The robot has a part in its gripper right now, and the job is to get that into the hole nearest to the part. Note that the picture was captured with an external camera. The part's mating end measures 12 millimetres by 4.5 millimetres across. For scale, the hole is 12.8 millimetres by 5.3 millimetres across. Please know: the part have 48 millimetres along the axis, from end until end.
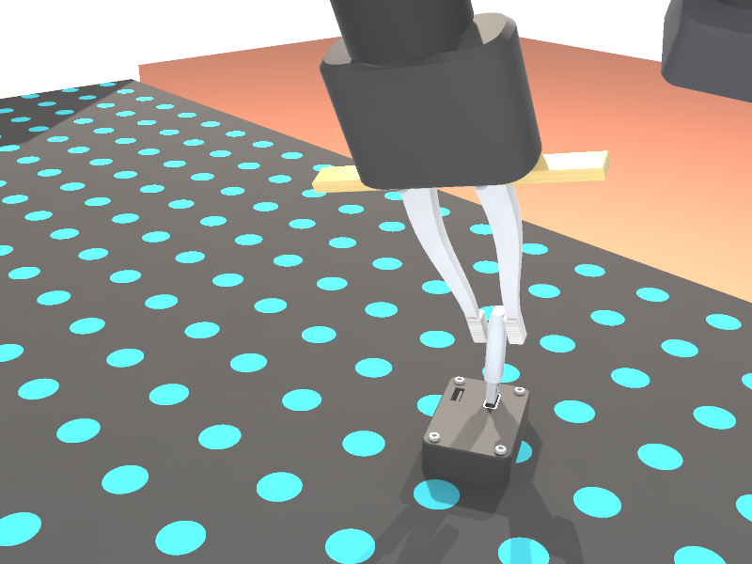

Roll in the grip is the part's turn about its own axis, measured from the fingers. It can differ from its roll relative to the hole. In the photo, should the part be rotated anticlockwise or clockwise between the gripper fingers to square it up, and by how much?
It should be rotated 7° clockwise between the fingers.
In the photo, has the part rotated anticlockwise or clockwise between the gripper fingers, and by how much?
It has rotated 7° anticlockwise between the fingers.
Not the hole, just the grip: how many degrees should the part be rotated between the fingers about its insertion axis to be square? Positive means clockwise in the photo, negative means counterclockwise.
7°
